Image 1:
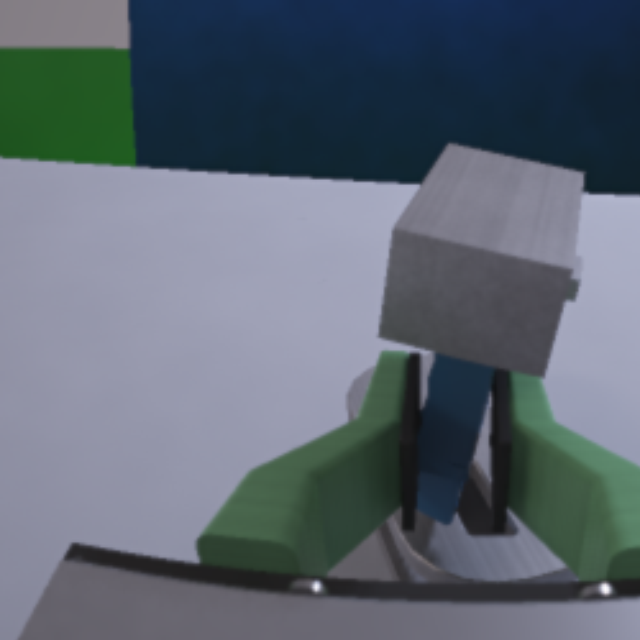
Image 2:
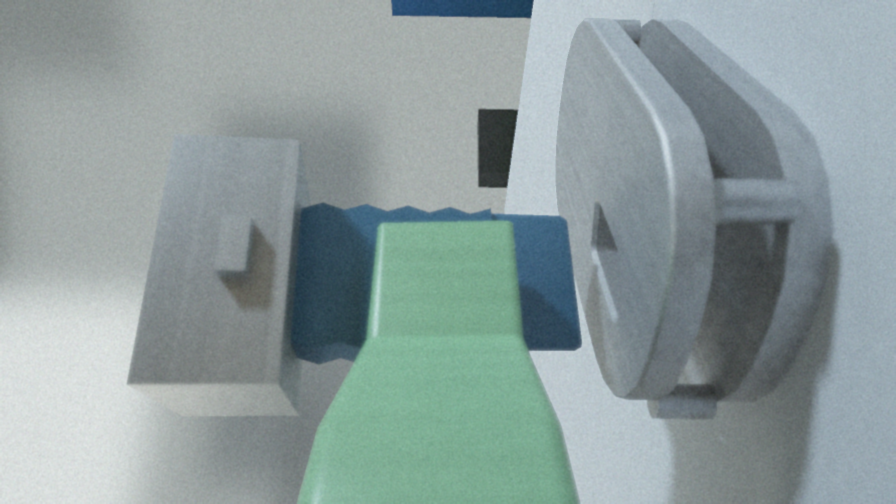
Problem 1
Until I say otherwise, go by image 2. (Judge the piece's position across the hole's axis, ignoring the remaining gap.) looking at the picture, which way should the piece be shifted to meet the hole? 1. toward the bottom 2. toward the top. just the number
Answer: 2
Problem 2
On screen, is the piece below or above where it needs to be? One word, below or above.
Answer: below
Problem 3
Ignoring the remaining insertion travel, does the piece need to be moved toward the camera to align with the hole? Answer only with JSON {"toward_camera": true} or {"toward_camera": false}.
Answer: {"toward_camera": true}
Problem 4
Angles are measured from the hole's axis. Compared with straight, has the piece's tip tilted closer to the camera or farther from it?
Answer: Farther from the camera.
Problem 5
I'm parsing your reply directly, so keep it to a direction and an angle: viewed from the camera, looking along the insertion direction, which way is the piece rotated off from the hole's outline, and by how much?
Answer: clockwise 30.4°
